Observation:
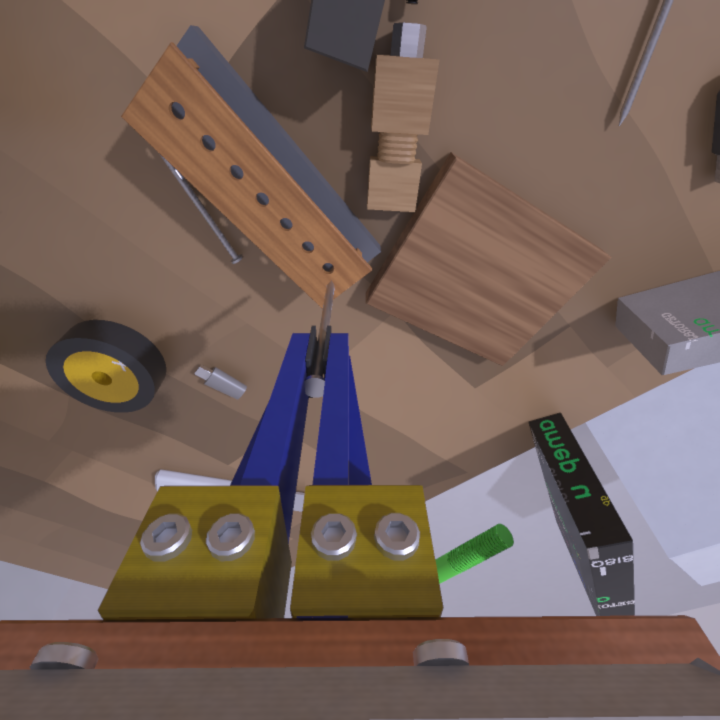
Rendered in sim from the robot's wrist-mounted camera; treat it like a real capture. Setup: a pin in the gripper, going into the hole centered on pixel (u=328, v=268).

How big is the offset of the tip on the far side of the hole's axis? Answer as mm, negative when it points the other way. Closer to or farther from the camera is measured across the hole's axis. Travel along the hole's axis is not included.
-4.7
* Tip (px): (331, 281)
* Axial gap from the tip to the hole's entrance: 18.8 mm
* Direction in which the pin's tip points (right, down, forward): [0.01, -0.62, 0.79]
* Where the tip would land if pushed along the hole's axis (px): (334, 258)
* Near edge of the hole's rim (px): (328, 262)
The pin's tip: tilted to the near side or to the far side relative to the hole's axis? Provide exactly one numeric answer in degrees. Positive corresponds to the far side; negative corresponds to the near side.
1
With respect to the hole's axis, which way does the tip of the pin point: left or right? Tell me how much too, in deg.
Right, 1 deg
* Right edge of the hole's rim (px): (334, 269)
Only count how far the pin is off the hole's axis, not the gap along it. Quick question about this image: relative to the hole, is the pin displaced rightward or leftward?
It's displaced rightward.
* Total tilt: 1 deg
